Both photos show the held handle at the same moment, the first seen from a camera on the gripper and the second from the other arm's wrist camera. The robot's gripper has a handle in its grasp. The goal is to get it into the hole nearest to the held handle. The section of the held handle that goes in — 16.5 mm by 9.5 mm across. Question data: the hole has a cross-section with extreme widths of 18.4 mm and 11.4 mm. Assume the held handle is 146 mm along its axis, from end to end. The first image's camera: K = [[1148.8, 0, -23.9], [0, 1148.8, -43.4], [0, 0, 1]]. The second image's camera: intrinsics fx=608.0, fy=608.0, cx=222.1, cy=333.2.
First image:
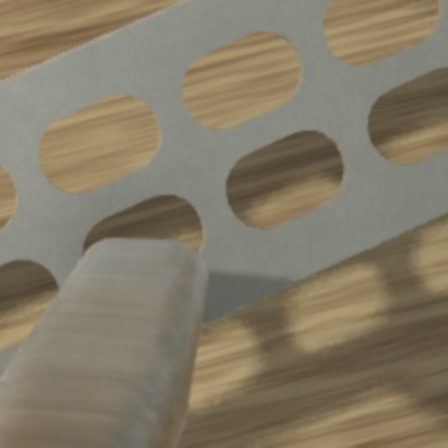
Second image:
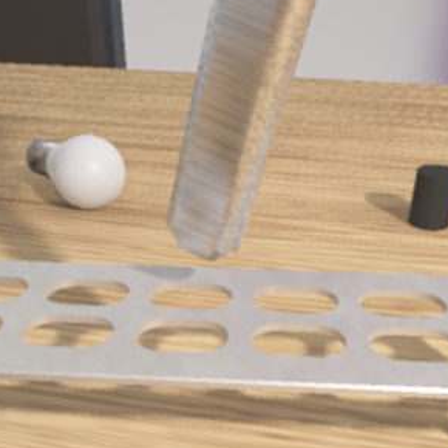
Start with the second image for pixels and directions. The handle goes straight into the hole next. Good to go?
No. Swing the handle's tail end 13° left and 7° farther from the camera, pivoting on its leading end. Twist it 23° counterclockwise, as seen from its tail end. Shift the handle 2 mm left. Then push it straight in.
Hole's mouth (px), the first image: (144, 244)
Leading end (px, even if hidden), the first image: (145, 269)
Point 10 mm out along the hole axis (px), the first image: (157, 258)
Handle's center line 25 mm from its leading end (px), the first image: (126, 316)
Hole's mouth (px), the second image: (190, 295)
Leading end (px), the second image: (199, 248)
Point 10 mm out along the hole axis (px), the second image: (189, 253)
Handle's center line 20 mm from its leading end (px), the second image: (222, 159)
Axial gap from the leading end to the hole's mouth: 11 mm
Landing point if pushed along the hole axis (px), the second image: (200, 295)
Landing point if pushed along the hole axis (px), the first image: (131, 252)
